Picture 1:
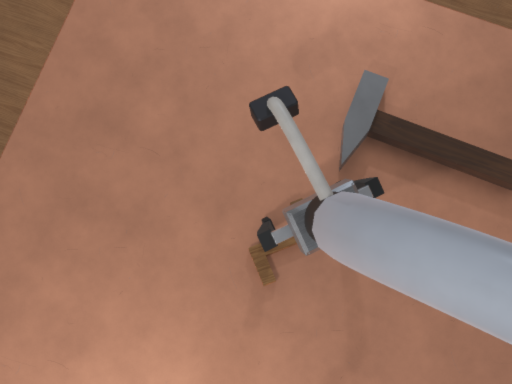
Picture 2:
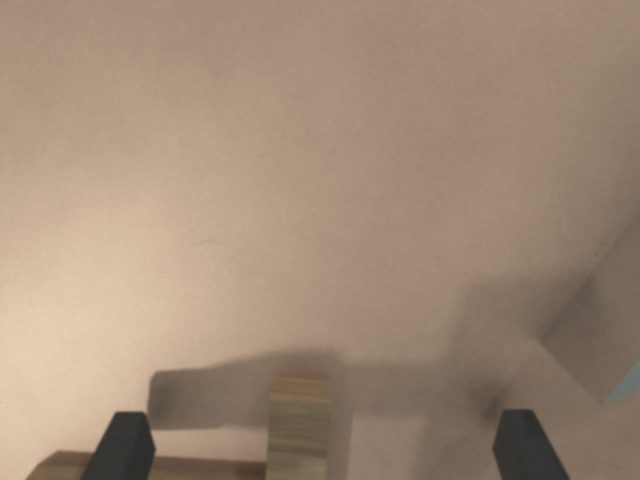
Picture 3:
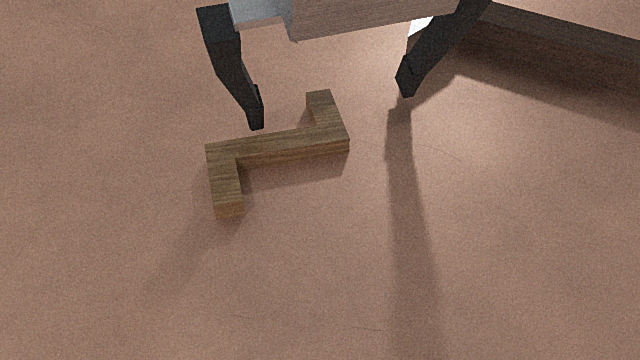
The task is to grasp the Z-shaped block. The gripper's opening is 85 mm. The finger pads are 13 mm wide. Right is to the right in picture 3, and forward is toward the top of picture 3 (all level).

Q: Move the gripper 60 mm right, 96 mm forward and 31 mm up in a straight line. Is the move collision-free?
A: No.
